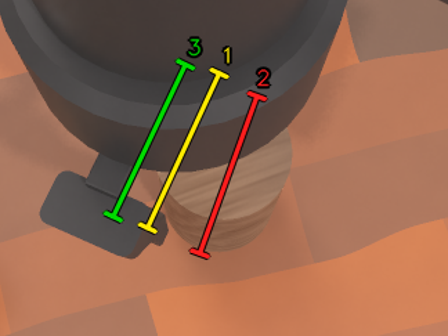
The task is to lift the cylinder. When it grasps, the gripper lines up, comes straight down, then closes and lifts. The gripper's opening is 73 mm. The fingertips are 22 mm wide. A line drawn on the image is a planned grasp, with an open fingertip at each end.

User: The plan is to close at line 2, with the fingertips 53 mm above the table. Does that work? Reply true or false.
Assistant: true
